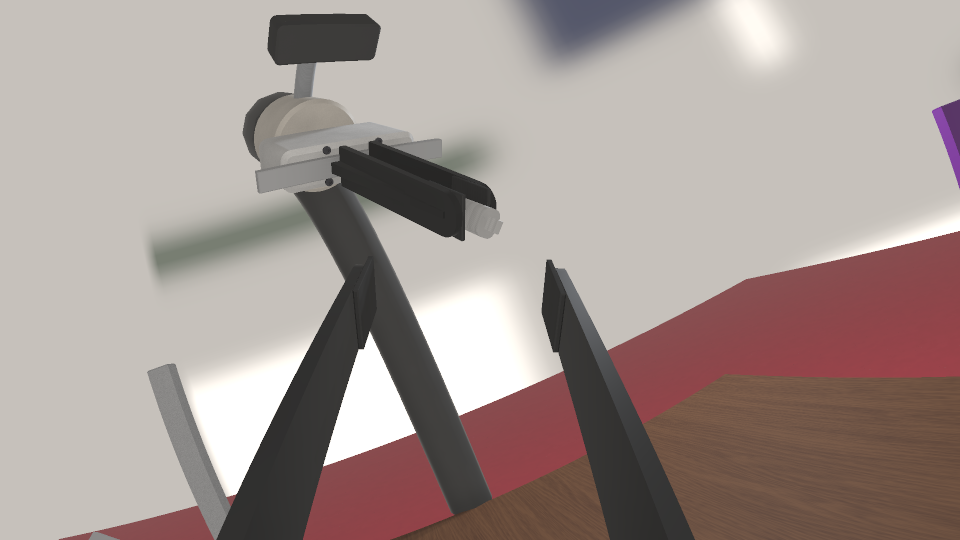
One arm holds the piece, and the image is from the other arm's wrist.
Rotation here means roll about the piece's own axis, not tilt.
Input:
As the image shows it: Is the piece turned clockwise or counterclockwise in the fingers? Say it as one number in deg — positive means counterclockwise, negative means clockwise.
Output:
-28
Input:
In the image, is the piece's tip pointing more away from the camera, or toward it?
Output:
Toward
